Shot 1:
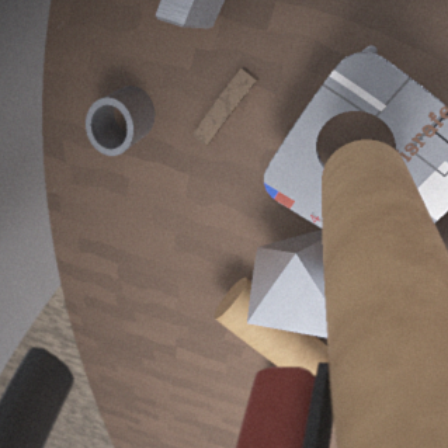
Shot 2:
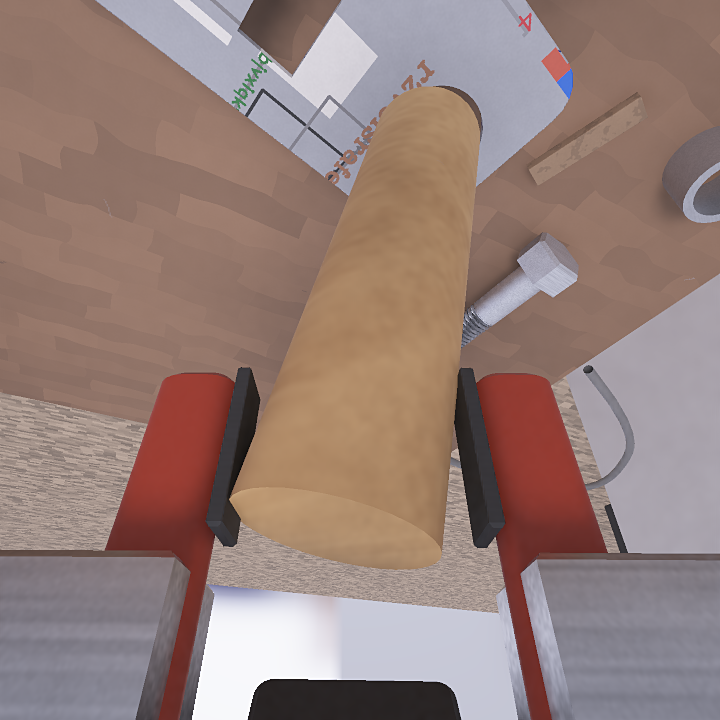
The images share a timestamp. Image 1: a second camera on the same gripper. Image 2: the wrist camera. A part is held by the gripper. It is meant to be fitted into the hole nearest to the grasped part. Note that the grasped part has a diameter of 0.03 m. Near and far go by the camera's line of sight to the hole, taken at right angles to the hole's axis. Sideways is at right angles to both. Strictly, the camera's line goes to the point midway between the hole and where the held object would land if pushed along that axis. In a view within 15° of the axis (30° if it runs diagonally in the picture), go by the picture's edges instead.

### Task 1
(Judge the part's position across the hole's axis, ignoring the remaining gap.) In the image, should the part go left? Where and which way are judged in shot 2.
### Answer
No

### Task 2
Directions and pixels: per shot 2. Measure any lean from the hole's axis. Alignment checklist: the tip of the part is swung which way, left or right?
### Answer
right

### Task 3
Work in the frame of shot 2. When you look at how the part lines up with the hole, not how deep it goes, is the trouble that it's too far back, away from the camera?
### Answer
No

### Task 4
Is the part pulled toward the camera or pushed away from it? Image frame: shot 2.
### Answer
pulled

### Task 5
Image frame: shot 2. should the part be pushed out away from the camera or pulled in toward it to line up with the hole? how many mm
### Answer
pushed out away from the camera, 7.5 mm
